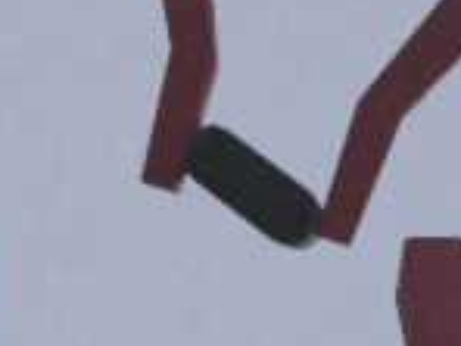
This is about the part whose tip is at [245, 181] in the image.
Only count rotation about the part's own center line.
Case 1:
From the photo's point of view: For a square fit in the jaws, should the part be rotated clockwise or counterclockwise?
Counterclockwise

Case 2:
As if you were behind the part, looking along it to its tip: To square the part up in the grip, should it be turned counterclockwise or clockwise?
Clockwise

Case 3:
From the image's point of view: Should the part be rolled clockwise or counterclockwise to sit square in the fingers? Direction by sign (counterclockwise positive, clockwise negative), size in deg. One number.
20

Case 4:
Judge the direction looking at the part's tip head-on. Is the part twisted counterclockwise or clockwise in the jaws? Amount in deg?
20° clockwise
